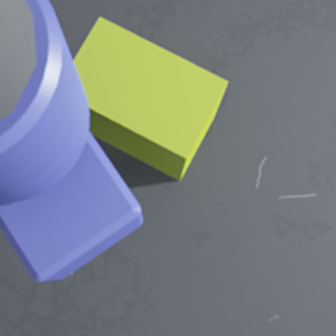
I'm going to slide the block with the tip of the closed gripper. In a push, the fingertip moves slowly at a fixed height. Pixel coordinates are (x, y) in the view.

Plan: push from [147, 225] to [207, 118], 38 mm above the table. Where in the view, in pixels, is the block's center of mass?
[143, 105]

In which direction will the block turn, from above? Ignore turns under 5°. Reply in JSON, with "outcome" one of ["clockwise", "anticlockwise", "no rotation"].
{"outcome": "anticlockwise"}
